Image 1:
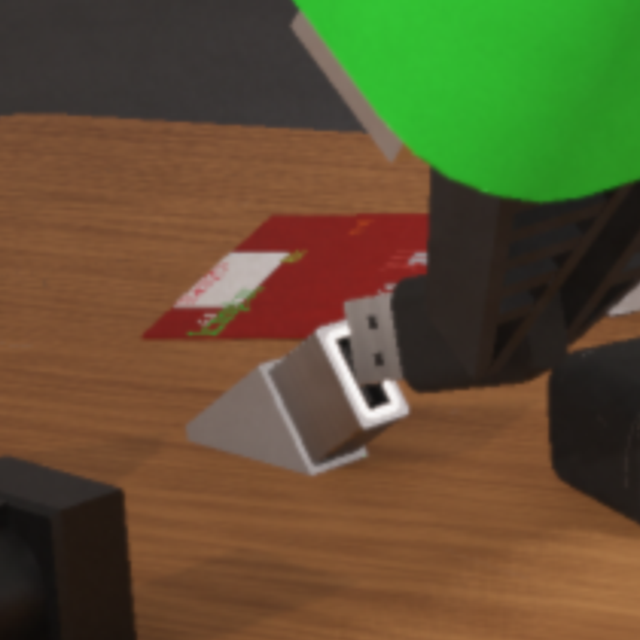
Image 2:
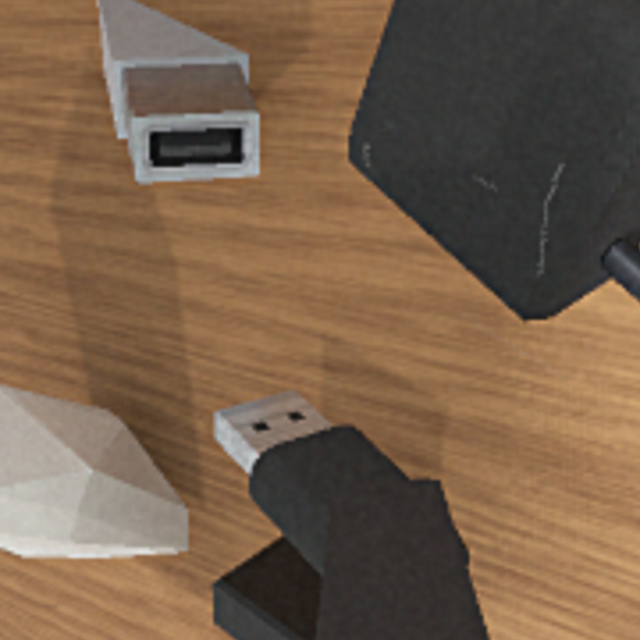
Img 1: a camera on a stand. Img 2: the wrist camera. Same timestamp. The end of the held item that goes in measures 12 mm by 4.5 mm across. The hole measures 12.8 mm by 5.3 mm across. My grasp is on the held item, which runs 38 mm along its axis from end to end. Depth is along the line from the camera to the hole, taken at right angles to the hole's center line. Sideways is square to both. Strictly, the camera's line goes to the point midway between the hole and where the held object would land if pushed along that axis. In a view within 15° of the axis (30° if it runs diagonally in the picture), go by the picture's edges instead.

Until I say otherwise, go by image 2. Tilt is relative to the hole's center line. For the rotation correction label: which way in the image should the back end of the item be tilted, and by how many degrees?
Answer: Left, 21°

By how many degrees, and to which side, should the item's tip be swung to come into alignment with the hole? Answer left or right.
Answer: 21 degrees, right

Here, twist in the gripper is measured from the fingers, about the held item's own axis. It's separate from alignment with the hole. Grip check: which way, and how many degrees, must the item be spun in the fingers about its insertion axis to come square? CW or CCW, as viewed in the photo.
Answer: CCW 5°

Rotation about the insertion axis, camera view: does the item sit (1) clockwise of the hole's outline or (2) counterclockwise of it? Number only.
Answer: 1

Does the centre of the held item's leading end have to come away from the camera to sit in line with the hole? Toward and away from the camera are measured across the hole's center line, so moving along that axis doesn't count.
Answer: No

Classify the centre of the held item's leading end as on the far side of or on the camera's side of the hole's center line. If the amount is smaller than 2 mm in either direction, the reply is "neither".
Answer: Far side
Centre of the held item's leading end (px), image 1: (360, 341)
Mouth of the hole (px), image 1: (362, 371)
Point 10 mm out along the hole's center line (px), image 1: (396, 344)
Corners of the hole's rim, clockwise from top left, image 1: (331, 338), (357, 330), (393, 404), (368, 412)
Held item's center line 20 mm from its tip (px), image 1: (456, 330)
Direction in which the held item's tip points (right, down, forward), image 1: [-0.74, 0.13, 0.66]
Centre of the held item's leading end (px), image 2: (254, 413)
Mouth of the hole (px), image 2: (197, 147)
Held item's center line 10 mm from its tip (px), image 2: (295, 453)
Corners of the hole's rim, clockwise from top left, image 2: (148, 131), (244, 126), (244, 162), (150, 168)
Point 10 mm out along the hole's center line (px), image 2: (208, 184)
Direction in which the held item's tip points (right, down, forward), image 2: [-0.57, -0.56, 0.60]
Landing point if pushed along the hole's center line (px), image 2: (220, 286)
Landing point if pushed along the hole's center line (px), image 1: (257, 424)
